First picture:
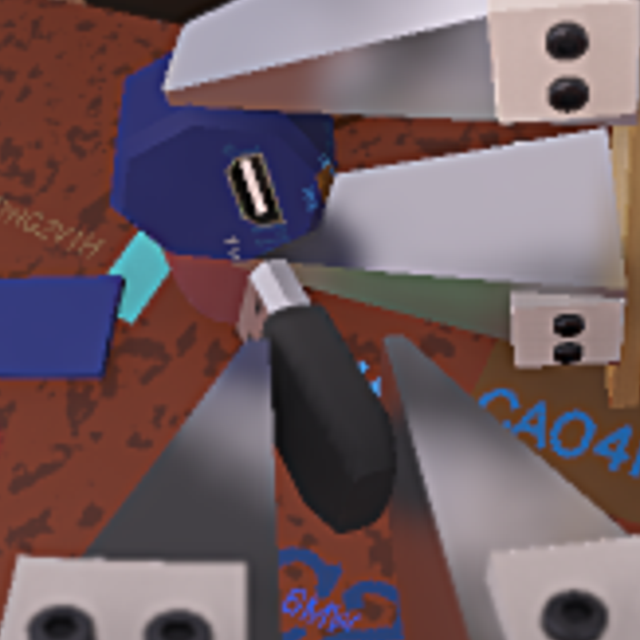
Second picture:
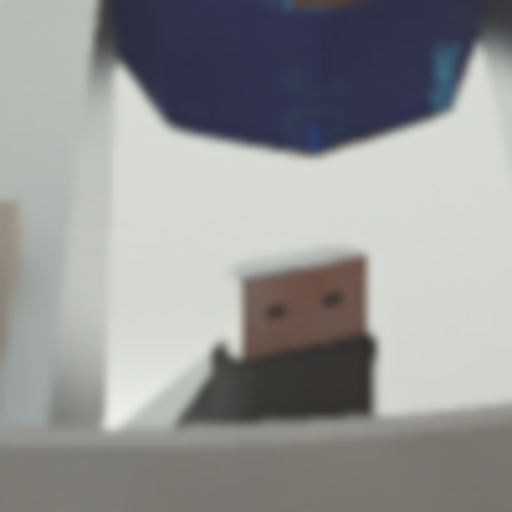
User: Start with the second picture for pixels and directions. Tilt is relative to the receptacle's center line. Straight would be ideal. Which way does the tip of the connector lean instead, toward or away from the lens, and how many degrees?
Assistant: Away from the lens, 21.2°

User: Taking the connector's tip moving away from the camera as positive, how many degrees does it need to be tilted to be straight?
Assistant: -21.2°
